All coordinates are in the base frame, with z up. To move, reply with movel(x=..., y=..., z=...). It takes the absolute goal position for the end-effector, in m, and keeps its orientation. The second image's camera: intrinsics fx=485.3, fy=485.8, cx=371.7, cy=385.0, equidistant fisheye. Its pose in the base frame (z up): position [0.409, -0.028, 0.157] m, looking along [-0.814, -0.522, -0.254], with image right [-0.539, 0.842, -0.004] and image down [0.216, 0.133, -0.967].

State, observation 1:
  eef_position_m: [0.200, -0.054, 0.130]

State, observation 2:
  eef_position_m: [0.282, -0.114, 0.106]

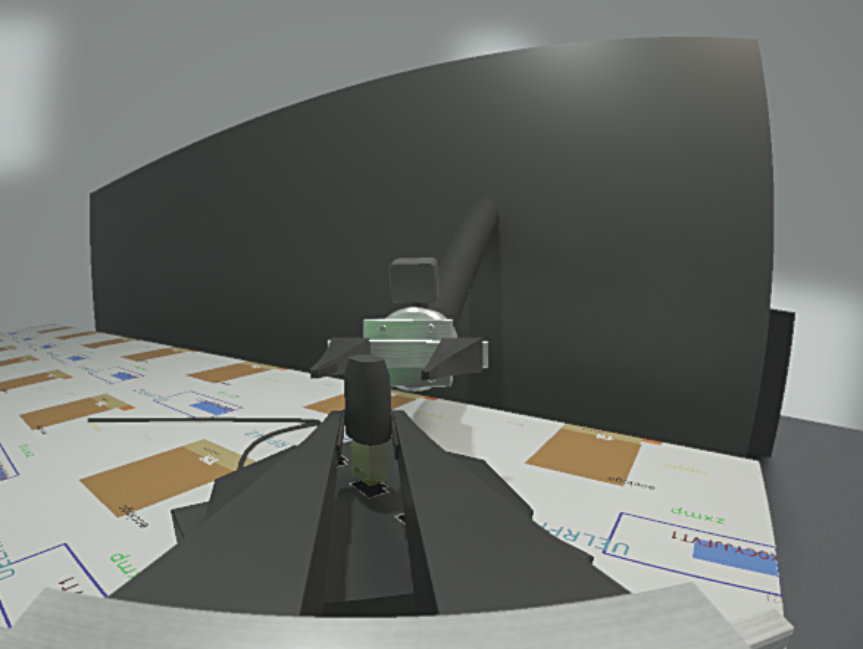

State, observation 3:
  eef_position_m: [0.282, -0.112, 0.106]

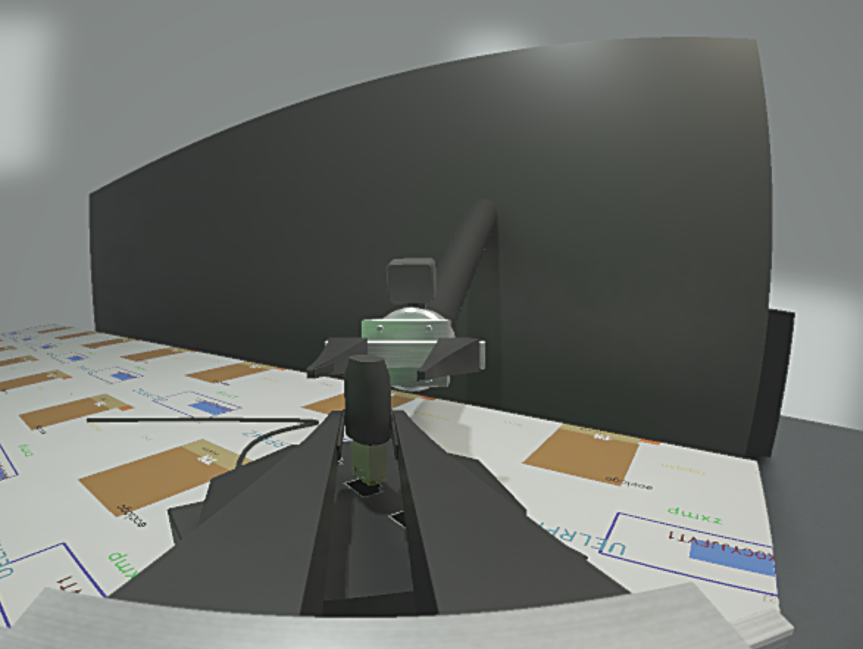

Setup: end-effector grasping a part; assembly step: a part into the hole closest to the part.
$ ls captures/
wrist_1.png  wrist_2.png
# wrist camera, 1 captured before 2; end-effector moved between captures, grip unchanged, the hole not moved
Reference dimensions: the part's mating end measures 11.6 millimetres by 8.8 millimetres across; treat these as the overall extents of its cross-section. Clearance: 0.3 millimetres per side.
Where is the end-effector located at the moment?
[0.282, -0.112, 0.106]

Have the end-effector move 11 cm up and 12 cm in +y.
movel(x=0.282, y=0.008, z=0.216)
